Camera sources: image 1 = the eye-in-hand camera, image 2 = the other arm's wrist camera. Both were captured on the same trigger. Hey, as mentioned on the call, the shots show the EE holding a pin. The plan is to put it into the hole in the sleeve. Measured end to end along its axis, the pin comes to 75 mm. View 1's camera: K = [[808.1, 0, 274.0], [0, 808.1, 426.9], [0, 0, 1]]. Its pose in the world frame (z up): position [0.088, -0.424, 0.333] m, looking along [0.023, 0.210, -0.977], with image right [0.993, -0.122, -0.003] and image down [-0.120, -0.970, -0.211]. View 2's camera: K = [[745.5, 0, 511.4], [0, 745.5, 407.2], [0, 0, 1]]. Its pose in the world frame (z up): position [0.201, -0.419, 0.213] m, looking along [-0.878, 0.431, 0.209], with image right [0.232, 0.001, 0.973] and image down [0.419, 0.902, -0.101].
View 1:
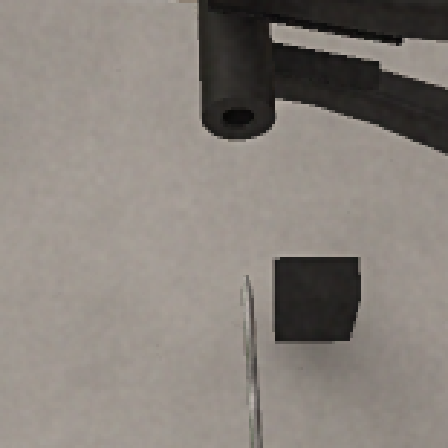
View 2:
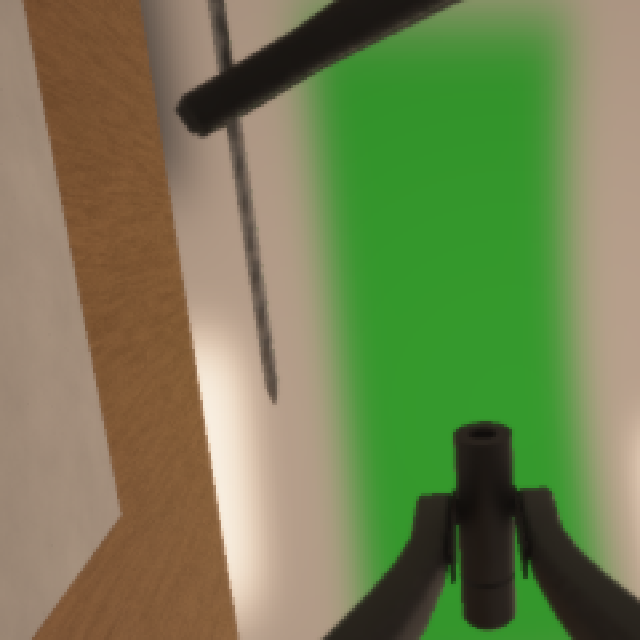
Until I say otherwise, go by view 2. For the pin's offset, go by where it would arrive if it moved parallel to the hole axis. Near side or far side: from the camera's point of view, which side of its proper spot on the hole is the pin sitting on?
Near side
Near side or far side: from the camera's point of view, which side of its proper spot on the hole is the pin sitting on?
Near side
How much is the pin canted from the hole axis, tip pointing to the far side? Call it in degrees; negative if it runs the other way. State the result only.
1
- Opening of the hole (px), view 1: [238, 119]
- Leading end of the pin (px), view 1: [246, 274]
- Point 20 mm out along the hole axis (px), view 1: [245, 256]
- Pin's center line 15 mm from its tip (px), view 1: [251, 357]
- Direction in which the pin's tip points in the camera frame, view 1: [-0.06, -0.98, 0.21]
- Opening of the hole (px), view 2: [482, 433]
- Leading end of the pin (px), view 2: [275, 405]
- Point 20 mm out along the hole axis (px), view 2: [478, 318]
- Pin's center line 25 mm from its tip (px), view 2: [251, 245]
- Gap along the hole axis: 8.5 mm
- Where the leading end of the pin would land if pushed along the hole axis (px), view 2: [282, 453]
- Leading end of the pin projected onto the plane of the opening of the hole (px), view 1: [244, 229]
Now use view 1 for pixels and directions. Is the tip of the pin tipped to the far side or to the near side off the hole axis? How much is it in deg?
0 degrees
